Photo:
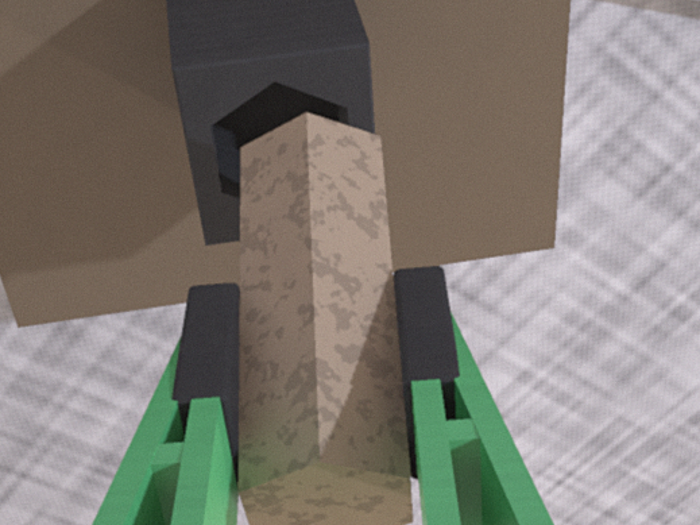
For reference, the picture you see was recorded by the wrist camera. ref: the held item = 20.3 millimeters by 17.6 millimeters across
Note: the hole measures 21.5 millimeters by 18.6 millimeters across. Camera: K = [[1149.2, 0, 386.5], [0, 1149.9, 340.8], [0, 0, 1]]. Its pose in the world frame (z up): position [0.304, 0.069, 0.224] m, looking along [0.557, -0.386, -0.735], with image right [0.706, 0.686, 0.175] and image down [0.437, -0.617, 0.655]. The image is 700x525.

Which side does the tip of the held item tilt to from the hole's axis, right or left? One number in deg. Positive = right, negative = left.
8
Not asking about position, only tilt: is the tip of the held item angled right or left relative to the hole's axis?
right
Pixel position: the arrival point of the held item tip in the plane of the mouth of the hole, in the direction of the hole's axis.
[304, 127]
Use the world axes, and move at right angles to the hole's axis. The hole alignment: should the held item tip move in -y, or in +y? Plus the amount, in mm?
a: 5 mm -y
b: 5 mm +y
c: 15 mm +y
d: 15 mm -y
a
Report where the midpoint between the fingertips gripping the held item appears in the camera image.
[321, 323]
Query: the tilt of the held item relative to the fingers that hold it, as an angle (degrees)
19 degrees
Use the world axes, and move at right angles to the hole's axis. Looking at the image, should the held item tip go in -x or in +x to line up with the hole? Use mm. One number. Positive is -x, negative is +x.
0
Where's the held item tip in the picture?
[314, 169]
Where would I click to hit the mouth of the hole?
[283, 151]
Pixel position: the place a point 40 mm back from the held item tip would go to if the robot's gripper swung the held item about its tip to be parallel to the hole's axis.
[364, 380]
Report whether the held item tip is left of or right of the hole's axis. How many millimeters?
right, 4 mm
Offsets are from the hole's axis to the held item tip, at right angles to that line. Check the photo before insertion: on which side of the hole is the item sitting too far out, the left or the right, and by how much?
The right, 4 mm
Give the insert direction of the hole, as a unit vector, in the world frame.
[0.00, 0.00, -1.00]
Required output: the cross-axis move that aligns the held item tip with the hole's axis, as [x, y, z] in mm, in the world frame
[0.2, -4.6, 0.0]
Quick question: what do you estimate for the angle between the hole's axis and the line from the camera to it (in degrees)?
32 degrees
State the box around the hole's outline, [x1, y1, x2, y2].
[211, 84, 352, 212]
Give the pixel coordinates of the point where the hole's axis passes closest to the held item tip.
[292, 194]
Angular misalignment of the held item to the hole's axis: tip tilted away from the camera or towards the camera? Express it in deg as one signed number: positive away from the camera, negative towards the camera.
-13
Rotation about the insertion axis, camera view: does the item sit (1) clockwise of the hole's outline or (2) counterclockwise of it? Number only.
2
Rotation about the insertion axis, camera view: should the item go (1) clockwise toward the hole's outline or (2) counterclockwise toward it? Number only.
1
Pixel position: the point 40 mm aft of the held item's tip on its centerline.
[326, 439]
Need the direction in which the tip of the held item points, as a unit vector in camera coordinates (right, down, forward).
[-0.07, -0.82, 0.57]
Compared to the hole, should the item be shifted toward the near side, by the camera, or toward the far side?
Toward the far side, 3 mm.
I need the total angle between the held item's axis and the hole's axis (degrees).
15 degrees
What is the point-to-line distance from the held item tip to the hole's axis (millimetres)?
5 mm
